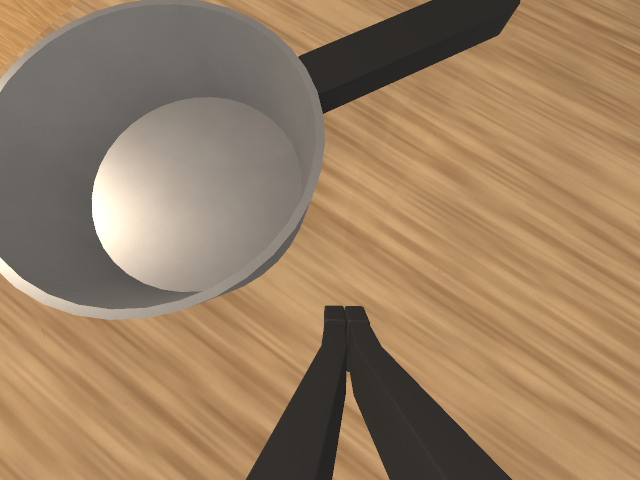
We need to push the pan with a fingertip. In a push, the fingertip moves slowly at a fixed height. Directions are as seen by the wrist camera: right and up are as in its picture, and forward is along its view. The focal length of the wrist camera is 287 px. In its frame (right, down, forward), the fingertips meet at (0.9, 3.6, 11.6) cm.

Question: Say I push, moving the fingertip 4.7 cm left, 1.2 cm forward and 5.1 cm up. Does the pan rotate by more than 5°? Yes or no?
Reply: No
